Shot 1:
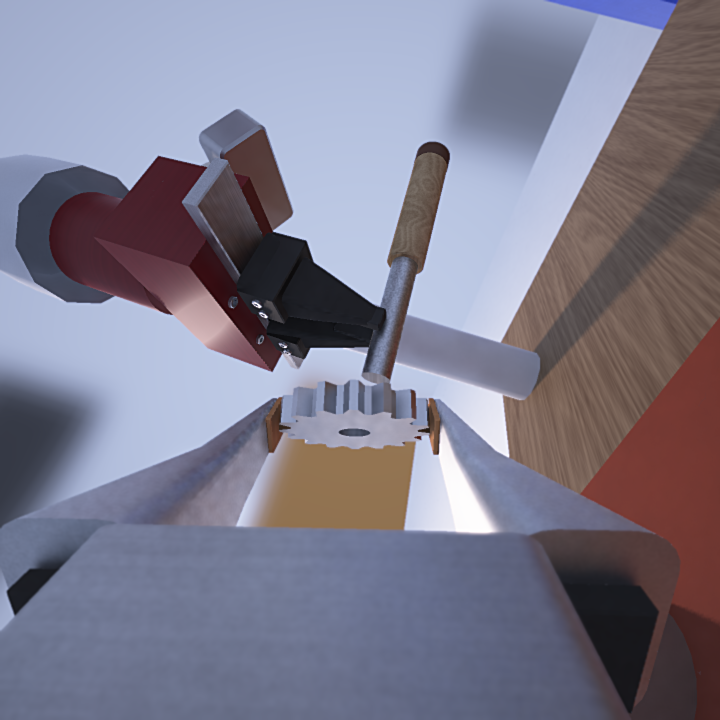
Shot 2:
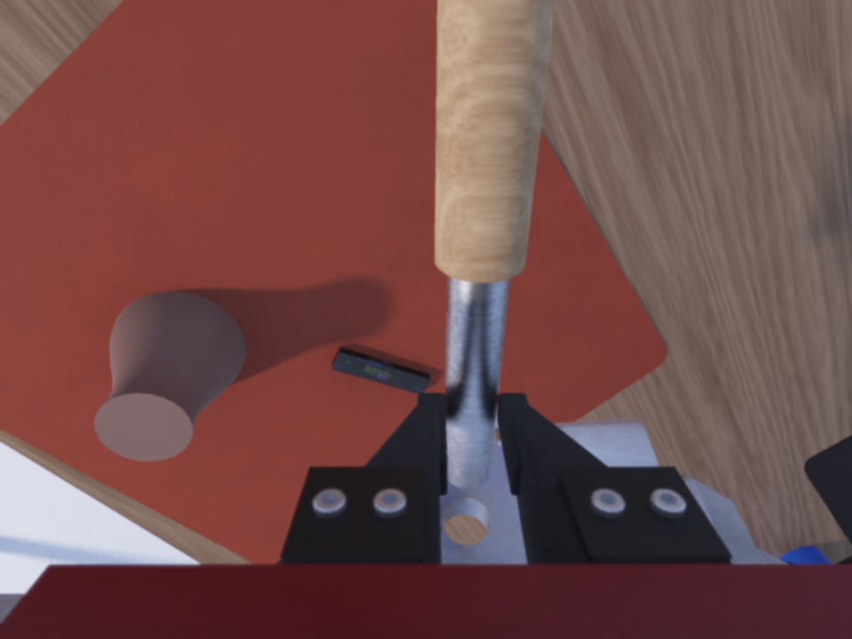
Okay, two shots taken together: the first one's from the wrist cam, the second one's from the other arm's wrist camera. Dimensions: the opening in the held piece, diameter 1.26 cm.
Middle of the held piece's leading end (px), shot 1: (355, 406)
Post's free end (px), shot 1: (375, 378)
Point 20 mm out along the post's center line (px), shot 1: (363, 424)
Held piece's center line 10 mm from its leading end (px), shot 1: (354, 431)
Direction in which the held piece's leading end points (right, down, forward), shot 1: [0.02, -0.91, 0.42]
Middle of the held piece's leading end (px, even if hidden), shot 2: (465, 520)
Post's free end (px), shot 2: (466, 469)
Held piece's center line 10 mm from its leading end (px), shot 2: (464, 535)
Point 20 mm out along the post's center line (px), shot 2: (463, 518)
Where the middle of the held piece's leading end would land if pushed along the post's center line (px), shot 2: (468, 485)
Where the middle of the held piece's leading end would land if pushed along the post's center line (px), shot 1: (363, 375)
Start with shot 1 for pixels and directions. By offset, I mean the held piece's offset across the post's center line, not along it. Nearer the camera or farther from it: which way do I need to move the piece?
Nearer the camera.
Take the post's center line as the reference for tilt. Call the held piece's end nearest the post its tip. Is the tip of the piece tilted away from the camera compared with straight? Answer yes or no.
yes
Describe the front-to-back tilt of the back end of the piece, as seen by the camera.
Leaning toward the camera
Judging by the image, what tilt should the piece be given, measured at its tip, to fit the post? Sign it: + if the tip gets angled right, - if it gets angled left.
13°
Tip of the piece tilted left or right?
Left
